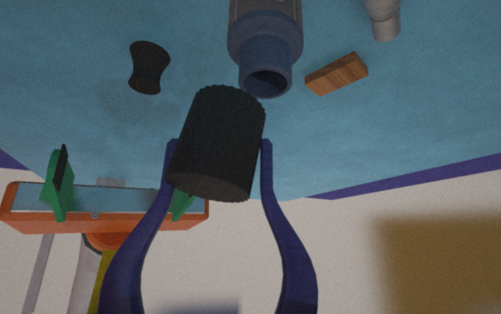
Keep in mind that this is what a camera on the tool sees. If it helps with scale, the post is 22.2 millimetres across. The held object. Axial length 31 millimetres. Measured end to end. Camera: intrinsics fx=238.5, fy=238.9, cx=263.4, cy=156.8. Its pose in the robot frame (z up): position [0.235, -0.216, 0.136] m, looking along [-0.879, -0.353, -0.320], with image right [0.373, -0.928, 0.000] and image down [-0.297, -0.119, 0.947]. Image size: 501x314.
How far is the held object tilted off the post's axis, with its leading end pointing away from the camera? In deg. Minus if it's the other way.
+7
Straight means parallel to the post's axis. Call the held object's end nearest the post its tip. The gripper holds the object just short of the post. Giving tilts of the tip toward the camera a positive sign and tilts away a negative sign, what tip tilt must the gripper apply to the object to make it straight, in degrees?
+7°
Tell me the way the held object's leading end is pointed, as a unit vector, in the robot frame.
[-0.05, -0.20, -0.98]
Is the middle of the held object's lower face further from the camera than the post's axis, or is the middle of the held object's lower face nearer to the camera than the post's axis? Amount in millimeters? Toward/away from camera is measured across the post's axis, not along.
4 mm nearer
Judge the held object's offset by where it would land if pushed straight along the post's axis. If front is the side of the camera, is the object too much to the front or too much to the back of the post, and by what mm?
Too much to the front, 4 mm.
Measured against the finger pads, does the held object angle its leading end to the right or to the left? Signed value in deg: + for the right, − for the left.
+10
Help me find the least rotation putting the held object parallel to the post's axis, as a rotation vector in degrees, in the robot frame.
[12, -3, 0]
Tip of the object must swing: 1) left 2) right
1
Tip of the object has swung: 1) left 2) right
2
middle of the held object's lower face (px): (230, 110)
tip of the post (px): (265, 84)
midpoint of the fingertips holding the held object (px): (220, 139)
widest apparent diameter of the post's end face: 52 px
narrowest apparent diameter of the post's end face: 32 px
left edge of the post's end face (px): (239, 83)
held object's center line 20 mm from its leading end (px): (216, 158)
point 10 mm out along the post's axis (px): (265, 106)
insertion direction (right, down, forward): [0.00, -0.95, 0.32]
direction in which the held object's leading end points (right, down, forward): [0.17, -0.89, 0.43]
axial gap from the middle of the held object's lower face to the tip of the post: 15 mm
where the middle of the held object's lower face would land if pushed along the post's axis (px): (231, 77)
